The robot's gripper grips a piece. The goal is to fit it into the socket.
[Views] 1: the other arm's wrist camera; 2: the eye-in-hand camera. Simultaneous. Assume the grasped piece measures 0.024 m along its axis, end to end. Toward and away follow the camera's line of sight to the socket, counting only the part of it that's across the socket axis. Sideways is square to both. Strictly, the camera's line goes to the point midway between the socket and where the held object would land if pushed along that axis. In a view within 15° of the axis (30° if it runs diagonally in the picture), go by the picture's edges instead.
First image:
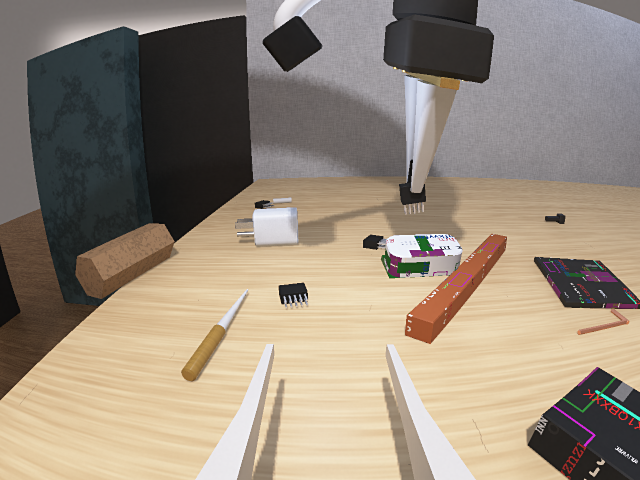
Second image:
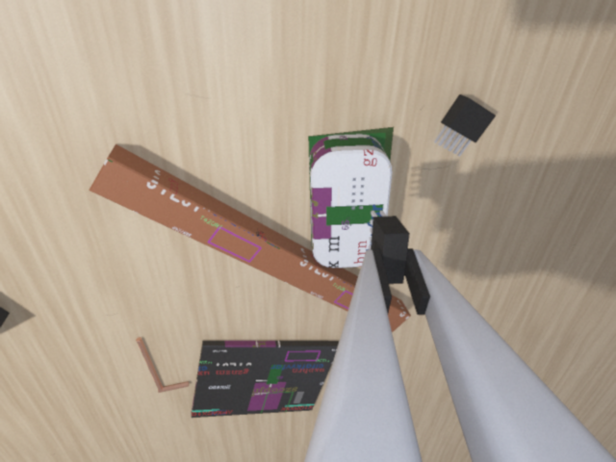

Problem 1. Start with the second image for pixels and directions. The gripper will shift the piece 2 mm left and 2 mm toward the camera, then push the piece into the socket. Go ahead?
No. Swing the piece's back end 6° left and 7° away from the camera, pivoting on its tip. Then make that move, and push it straight in.
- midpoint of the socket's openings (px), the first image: (410, 242)
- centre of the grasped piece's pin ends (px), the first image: (414, 212)
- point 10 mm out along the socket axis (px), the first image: (411, 231)
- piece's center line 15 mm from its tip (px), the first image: (412, 194)
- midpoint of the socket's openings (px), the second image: (358, 194)
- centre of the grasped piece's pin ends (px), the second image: (375, 229)
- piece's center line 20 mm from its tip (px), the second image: (391, 255)
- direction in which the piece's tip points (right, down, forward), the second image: [-0.08, -0.42, 0.90]
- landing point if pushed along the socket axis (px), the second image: (364, 196)
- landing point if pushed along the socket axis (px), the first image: (411, 241)
